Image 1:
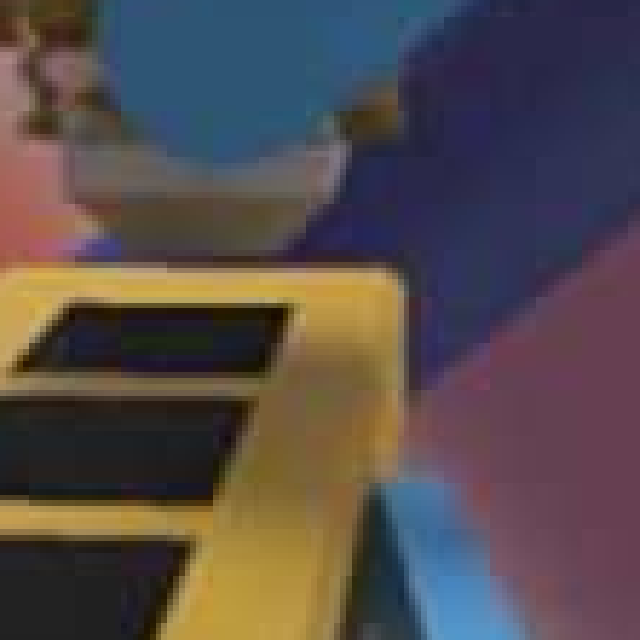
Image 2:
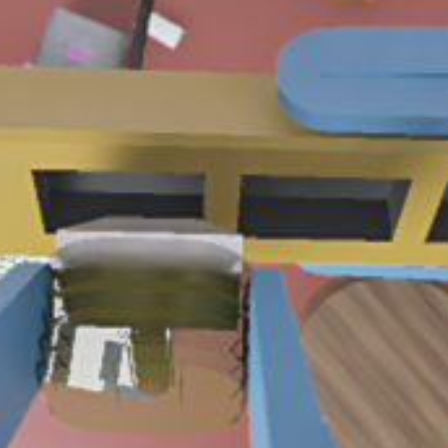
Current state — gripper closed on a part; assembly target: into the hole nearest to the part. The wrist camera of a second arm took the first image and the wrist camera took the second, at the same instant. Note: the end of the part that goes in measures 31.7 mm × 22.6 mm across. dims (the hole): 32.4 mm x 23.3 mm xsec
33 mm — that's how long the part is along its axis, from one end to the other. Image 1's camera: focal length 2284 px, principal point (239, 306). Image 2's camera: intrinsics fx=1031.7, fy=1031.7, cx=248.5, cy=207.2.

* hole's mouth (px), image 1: (159, 336)
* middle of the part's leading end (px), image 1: (215, 240)
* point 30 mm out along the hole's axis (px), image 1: (155, 13)
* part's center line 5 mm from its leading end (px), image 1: (214, 184)
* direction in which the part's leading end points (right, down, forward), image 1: [0.01, 0.98, 0.19]
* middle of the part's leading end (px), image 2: (155, 235)
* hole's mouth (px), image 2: (121, 205)
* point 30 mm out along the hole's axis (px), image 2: (111, 345)
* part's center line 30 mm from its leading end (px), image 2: (144, 387)
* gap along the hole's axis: 10.5 mm
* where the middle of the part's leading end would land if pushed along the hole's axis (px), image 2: (157, 188)
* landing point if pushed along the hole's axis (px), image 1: (216, 354)

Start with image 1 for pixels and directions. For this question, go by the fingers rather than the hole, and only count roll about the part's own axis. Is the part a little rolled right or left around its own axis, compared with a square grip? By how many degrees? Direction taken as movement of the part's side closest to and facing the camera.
0°

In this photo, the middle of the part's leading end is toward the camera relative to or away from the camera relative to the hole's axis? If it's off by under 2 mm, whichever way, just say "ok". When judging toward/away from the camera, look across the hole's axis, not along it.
toward

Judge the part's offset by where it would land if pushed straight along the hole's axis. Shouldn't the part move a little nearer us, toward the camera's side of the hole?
No
